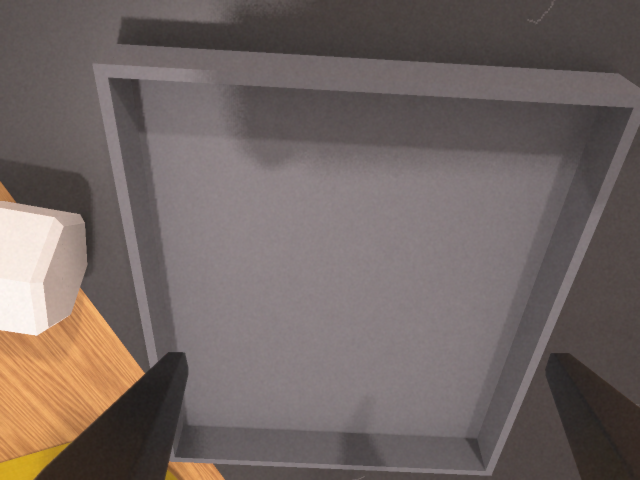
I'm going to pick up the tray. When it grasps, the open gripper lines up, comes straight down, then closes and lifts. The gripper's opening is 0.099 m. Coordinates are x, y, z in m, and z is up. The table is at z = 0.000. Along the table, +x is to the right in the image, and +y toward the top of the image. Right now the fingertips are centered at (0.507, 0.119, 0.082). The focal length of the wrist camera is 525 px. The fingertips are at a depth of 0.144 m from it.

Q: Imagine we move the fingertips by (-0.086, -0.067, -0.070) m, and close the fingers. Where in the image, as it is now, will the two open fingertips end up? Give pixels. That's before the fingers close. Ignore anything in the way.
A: (54, 344) and (269, 344)

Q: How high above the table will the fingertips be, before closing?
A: 0.012 m

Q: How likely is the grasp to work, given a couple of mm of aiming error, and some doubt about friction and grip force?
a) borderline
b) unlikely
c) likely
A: c

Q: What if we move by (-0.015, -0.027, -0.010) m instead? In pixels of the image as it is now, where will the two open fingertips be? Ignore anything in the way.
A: (159, 394) and (467, 395)

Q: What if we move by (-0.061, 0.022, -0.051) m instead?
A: (30, 197) and (326, 196)
